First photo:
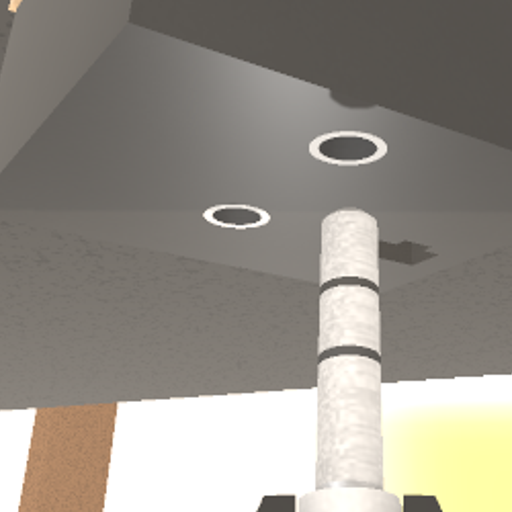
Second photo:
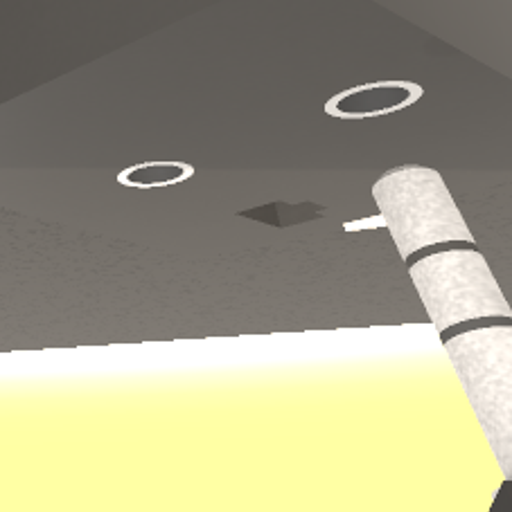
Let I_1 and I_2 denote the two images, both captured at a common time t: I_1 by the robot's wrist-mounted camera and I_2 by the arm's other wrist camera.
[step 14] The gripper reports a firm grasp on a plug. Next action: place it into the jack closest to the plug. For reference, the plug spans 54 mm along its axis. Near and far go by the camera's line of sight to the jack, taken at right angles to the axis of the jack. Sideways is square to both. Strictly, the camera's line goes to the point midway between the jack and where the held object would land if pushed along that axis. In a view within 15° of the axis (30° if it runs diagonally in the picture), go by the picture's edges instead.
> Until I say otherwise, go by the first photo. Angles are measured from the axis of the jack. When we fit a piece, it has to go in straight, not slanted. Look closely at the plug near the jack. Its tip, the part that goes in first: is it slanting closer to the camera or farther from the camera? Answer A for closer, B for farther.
B
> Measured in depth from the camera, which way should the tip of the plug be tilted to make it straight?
Toward the camera
